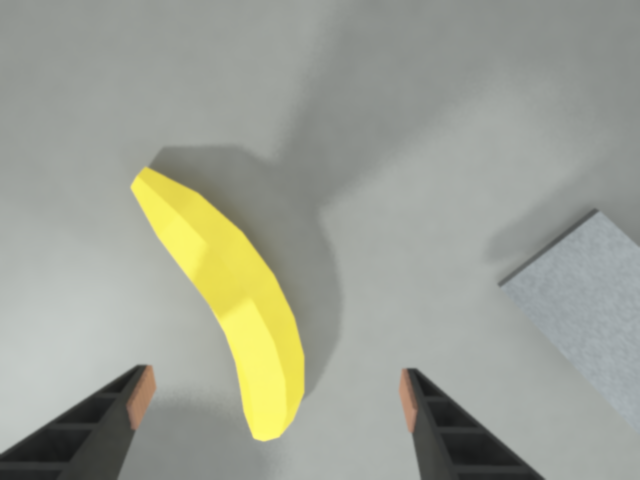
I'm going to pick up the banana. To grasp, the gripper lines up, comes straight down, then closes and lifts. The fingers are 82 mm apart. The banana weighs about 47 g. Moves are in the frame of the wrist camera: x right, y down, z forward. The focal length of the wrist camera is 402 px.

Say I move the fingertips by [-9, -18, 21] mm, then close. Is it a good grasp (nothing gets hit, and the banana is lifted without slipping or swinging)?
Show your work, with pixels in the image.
Open fingertips: [154, 312] and [367, 315]
Their height above the table: 9 mm
Way in: clear.
The fingers overlap it by 15 mm from their tips.
Width at the pads: 31 mm
Once gripped, the pads press on it about 10° from head-on.
Weight: about 47 g
Center of mass: [246, 326], 6 mm horizontally from the middle of where it's gripped
The pads can hold that.
Answer: Yes

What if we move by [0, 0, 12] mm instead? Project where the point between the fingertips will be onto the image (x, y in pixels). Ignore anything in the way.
[282, 366]
